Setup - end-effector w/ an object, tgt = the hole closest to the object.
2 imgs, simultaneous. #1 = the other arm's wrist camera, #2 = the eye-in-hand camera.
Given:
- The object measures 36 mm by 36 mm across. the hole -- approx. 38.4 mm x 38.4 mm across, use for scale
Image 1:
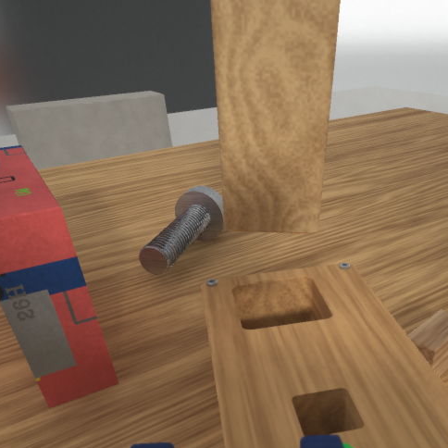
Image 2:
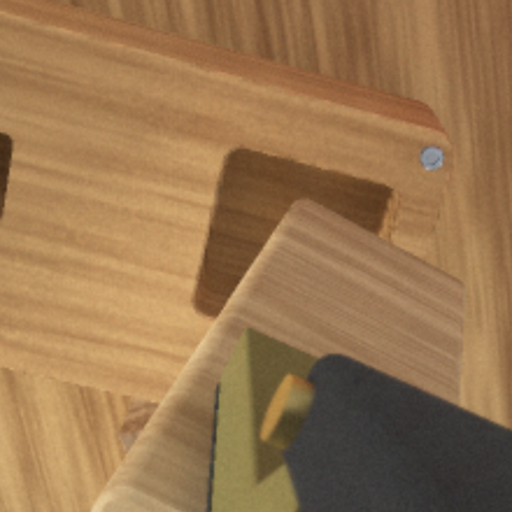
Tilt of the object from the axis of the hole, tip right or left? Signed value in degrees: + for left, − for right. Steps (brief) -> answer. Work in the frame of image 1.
Tip at (272, 210)
50 mm back along its center line: (274, 69)
If it were straight, that would be at (265, 66)
The difference has a component of 9.1 px right
At about 2.98 px/mm, that's 9.1 / 2.98 = 3.1 mm
Its tail end leans asin(3.1 / 50) = 4° that way, so its tip points left
=> 4
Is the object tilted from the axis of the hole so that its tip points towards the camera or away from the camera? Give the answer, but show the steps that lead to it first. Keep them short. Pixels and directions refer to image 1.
If it were straight, the object would be seen about 70° from end-on
It's seen about 63° from end-on
Its tail end leans 70 - 63 = 7° towards the camera, so its tip points away from the camera
=> away
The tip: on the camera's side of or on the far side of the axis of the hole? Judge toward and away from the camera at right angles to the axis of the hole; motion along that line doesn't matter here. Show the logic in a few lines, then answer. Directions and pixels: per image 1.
Image 1: tip at (272, 210), hole at (279, 300)
Image 2: tip at (341, 319), hole at (295, 253)
Let g be the gap along the axis, d the offset away from image 1's camera, and s the offset to the right in image 1
s ≈ -1.6 mm
In image 1 it looks 36.2 mm out along the axis: 0.86 g + 0.5 d = 36.2
In image 2 it looks 9.1 mm across the axis (right is positive): 0.92 d - 0.38 s = 9.1
Solving: g = 36.7 mm, d = 9.2 mm
=> far side
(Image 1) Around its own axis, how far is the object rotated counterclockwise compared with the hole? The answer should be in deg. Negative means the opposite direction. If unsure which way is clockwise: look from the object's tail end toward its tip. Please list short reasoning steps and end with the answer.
Across its tip, its midline runs from (229, 209) to (313, 212)
Matched to the hole, that would run from (230, 213) to (312, 208)
So it's rolled about 12° clockwise
=> -12
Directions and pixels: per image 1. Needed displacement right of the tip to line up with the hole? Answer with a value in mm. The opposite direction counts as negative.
1.6
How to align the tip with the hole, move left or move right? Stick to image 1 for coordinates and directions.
right
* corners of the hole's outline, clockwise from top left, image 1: (230, 285), (310, 275), (334, 316), (242, 330)
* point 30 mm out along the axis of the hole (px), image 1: (277, 235)
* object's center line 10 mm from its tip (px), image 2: (334, 338)
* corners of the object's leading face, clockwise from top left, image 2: (300, 198), (465, 286), (379, 431), (223, 351)
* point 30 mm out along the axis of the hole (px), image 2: (293, 296)
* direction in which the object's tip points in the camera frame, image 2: [0.11, -0.41, 0.90]
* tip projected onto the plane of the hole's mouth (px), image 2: (336, 263)
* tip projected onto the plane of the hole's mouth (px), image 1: (275, 290)
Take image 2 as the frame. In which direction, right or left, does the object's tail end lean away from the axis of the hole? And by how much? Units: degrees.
left, 8°
